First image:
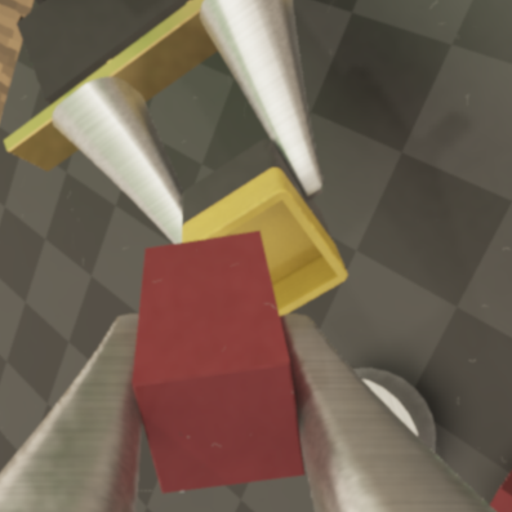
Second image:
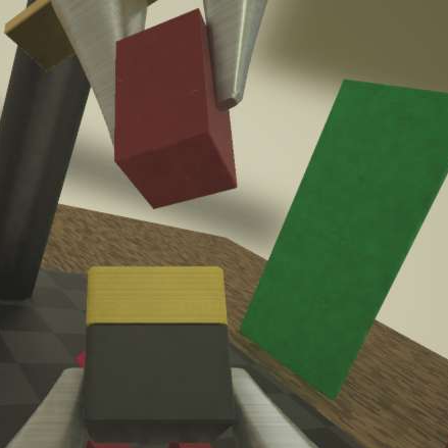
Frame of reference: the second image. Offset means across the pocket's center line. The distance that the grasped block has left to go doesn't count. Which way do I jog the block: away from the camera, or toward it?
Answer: away

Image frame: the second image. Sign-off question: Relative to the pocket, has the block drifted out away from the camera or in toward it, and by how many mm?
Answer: In toward the camera, 17 mm

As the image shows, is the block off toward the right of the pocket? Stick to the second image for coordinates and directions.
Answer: Yes

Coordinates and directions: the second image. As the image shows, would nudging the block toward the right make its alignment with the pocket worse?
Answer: Yes

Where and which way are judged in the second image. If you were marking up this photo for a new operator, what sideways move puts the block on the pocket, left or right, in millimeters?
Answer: Left, 8 mm
